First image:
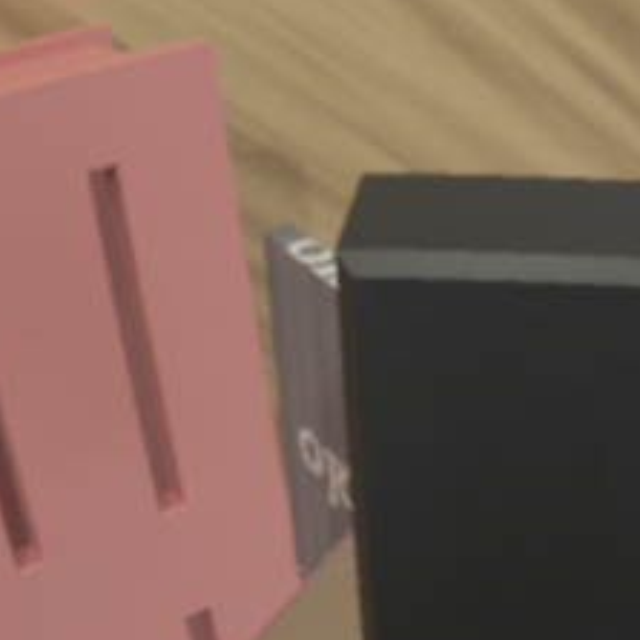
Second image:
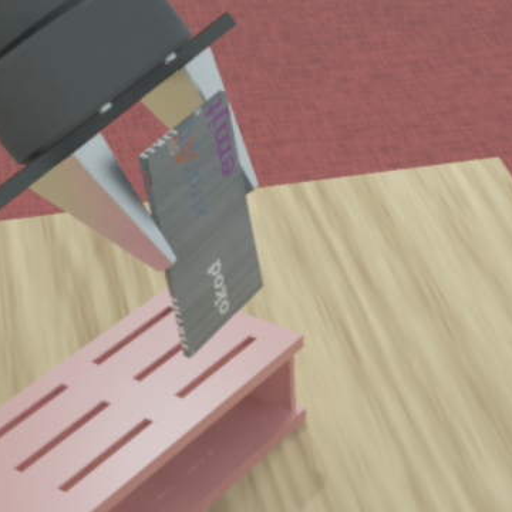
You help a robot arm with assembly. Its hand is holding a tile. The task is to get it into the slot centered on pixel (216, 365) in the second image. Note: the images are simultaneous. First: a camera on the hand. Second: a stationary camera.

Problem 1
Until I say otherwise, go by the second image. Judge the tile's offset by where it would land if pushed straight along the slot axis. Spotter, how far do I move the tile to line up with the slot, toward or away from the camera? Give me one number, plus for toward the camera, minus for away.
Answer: -7.0 mm

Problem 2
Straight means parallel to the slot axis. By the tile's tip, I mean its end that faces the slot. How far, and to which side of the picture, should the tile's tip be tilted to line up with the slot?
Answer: 7° to the left

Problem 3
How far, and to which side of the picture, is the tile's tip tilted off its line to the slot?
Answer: 7° to the right

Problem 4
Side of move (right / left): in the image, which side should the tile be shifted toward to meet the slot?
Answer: Left

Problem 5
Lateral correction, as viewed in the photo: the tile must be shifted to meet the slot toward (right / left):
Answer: Left

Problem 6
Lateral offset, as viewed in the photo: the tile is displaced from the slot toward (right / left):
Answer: Right

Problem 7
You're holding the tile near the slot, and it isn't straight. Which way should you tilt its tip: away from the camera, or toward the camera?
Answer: toward

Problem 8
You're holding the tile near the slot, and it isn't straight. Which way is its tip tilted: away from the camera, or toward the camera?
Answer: away
